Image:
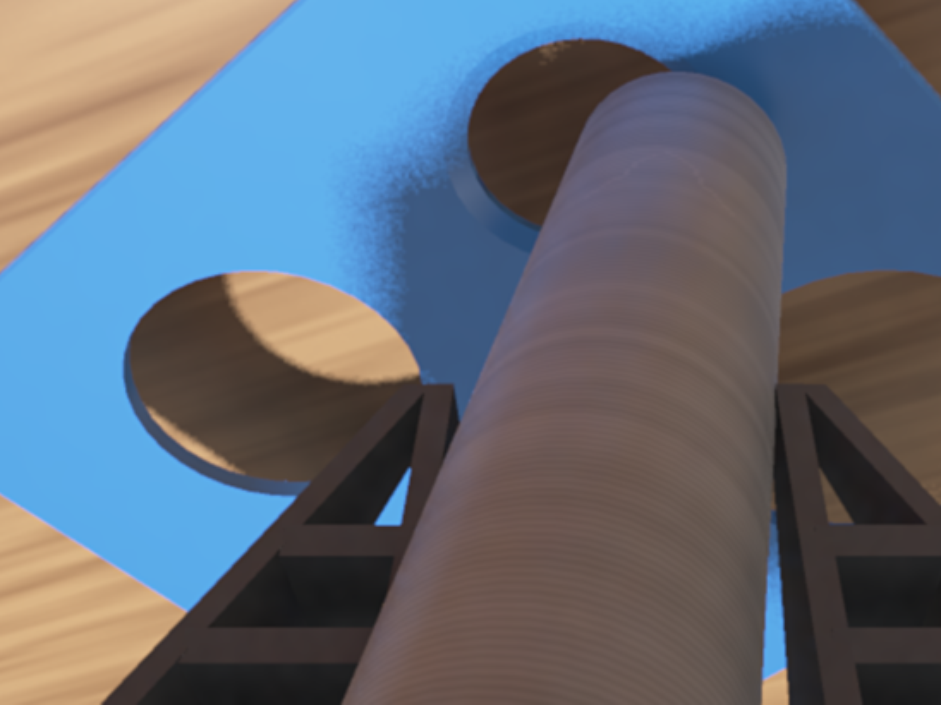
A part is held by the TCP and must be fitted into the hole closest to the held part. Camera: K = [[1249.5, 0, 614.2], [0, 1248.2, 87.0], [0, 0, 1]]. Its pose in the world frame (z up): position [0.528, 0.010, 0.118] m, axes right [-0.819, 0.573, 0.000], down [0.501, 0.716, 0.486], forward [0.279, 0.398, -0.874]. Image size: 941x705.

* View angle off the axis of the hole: 32.0 degrees
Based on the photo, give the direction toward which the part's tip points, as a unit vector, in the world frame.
[-0.05, 0.18, -0.98]
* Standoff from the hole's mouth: 3 mm
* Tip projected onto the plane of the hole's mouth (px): (678, 150)
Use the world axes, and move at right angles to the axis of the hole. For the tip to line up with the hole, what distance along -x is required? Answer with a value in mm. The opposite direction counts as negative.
-7
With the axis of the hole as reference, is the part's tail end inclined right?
No
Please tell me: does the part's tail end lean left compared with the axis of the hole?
Yes
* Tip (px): (680, 169)
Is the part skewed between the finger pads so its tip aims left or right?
Right
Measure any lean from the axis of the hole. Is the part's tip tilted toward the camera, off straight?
No.
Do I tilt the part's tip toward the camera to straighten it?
Yes.
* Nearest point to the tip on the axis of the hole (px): (584, 169)
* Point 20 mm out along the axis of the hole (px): (579, 285)
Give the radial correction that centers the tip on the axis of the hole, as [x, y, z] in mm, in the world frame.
[7.1, -5.0, 0.0]
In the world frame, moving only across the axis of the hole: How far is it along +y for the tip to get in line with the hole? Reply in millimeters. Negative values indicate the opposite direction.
-5
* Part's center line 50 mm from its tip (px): (588, 576)
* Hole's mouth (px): (585, 150)
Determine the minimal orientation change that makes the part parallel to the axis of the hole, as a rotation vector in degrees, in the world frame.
[-10, -3, 0]
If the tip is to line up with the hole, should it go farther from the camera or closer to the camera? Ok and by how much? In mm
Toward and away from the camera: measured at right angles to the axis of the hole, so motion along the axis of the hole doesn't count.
0 mm
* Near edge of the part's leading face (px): (681, 72)
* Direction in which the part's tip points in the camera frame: [0.15, -0.37, 0.92]
